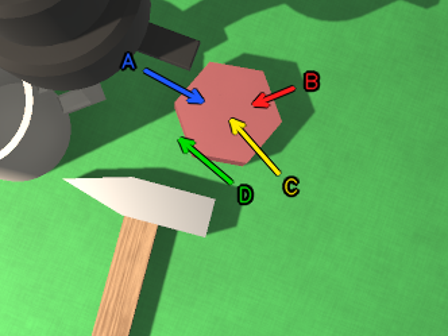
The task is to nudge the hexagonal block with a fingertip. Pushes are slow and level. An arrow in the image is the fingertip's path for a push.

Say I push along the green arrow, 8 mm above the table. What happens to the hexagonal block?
It slides, and turns clockwise by about 20° (seen from above).
